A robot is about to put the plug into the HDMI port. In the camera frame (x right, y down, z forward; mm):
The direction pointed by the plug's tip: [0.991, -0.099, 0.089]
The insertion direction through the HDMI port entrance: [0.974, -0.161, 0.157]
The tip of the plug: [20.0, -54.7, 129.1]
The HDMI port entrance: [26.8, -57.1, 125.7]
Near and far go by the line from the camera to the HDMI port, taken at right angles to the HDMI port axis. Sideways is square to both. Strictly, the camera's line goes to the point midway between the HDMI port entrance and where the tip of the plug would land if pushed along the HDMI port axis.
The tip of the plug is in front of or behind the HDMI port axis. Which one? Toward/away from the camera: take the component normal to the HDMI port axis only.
behind
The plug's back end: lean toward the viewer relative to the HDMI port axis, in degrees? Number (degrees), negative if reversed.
-5.0
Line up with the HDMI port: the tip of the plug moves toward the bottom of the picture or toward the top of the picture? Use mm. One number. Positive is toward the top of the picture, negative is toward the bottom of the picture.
2.9
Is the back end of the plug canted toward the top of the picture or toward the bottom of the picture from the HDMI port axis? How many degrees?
1.8 deg up
